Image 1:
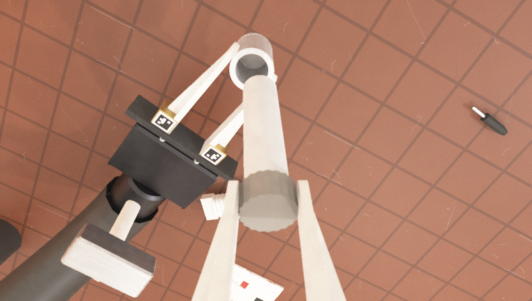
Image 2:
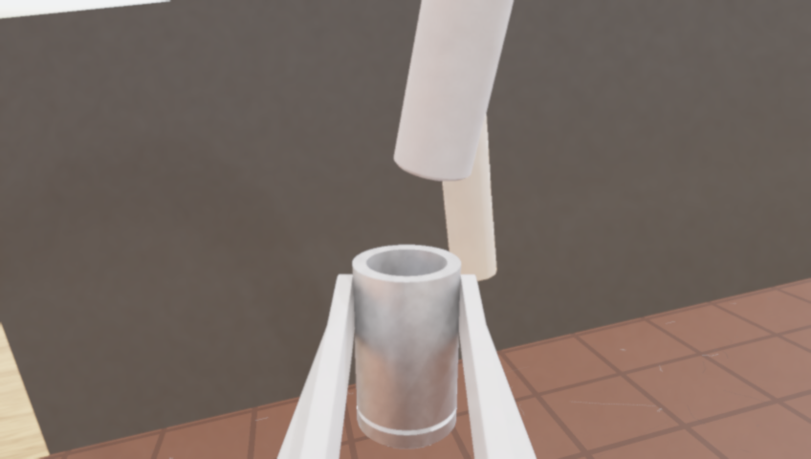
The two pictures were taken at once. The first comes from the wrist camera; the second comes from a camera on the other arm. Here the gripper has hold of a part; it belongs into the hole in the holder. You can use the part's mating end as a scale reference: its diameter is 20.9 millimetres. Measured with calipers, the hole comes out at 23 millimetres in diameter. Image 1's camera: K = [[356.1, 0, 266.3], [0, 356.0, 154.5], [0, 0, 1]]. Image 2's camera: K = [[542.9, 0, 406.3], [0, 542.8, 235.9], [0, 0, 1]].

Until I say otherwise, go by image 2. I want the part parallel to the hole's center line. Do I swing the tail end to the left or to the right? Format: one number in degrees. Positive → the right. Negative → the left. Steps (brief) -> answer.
Tip at [431, 168]
30 mm back along its center line: [456, 52]
If it were straight, that would be at [433, 49]
The difference has a component of 22.1 px to the right
At about 4.04 px/mm, that's 22.1 / 4.04 = 5.5 mm
Its tail end leans asin(5.5 / 30) = 11° that way, so its tip points to the left
Final answer: -11
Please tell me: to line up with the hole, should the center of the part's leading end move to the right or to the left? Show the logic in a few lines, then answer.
Tip at [431, 168], hole at [406, 261]
Gap along the axis ≈ 26.3 mm
Pushed straight in, it lands at [430, 261]
Its miss has a component of 23.9 px to the right
Scale that way ≈ 3.56 px/mm
Offset = 23.9 / 3.56 = 6.7 mm
Final answer: Left
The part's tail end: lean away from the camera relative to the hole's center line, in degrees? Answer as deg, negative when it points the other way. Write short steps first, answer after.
If it were straight, the part would be seen about 80° from end-on
It's seen about 73° from end-on
Its tail end leans 80 - 73 = 7° nearer to the camera, so its tip points further from the camera
Final answer: -7
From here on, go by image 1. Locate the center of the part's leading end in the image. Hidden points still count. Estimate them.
[259, 89]
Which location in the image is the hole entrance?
[251, 70]
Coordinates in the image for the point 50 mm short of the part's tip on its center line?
[263, 141]
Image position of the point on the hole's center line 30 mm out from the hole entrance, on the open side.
[250, 85]
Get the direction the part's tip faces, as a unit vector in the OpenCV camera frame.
[-0.06, -0.68, 0.73]
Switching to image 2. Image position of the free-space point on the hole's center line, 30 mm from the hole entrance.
[406, 154]
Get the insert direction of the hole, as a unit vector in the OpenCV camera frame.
[0.00, 0.96, 0.29]
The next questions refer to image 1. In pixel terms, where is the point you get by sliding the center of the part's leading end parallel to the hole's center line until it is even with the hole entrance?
[260, 76]
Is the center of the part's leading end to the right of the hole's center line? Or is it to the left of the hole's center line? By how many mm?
Right, 5.8 mm
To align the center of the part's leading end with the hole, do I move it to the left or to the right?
Left
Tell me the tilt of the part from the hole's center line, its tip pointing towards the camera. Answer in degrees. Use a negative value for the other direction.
13
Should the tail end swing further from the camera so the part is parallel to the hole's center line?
No
